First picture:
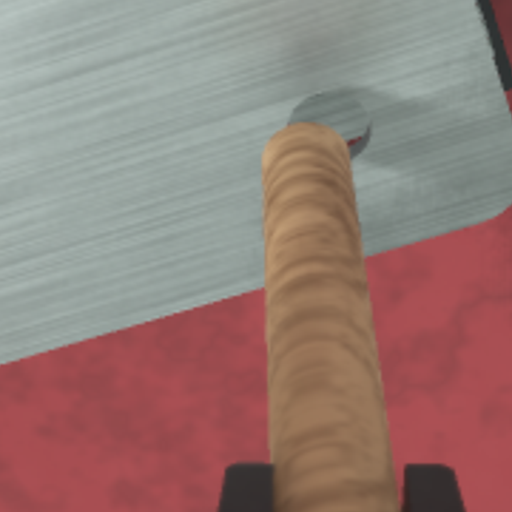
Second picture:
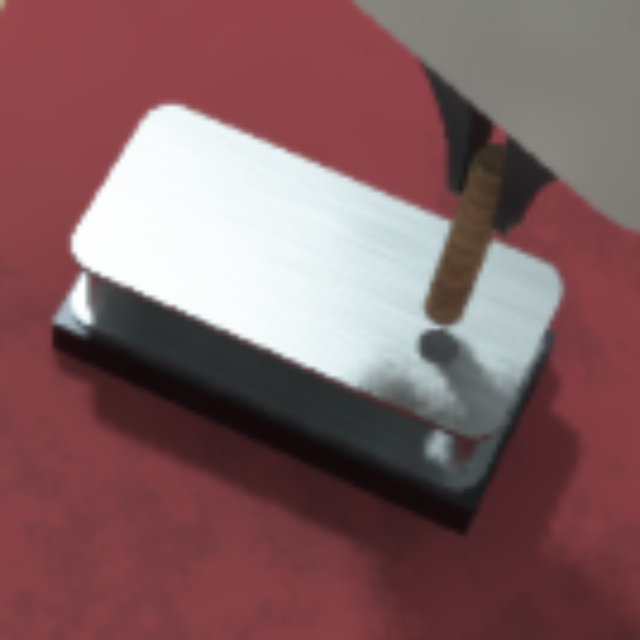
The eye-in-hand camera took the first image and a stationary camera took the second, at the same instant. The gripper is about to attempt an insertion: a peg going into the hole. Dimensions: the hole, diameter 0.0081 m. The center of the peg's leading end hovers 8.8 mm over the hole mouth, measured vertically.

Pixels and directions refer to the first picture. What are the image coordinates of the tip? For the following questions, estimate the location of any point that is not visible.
(305, 157)

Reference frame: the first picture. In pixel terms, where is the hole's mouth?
(329, 129)

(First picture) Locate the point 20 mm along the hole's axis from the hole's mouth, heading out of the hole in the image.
(334, 256)

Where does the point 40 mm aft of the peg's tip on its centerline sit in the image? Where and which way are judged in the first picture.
(335, 506)

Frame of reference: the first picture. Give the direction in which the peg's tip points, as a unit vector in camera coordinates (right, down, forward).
[-0.07, -0.39, 0.92]

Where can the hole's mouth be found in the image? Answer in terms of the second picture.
(438, 347)

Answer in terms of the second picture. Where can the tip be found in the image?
(443, 309)

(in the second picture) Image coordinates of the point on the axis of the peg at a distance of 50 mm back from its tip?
(493, 172)

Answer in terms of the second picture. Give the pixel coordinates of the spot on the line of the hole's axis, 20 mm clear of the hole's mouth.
(452, 295)

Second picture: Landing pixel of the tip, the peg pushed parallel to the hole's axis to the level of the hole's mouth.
(437, 331)

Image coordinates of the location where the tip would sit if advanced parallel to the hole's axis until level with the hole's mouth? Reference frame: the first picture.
(305, 108)

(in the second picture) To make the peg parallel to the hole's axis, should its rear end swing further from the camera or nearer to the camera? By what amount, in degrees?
Further, 1°

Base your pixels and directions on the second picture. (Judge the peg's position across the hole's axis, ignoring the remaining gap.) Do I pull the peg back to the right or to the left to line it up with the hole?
right

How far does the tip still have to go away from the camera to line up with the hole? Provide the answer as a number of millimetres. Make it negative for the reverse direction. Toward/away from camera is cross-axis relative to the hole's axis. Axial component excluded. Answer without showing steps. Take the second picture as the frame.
-3.2

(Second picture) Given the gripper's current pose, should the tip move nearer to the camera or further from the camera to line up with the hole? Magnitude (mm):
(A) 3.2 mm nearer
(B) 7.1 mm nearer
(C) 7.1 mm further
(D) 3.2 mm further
A

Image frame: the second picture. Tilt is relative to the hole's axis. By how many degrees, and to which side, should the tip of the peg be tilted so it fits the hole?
2° to the right

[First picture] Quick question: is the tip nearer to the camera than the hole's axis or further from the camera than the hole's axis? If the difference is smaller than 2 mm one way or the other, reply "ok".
Nearer

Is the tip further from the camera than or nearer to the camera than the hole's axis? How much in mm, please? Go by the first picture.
Nearer, 2.4 mm

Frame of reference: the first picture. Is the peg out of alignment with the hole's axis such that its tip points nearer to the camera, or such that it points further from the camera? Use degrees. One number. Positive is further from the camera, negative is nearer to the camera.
0

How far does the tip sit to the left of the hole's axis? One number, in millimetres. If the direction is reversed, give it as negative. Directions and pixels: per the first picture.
2.2

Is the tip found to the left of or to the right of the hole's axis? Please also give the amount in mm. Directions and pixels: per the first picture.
Left, 2.2 mm
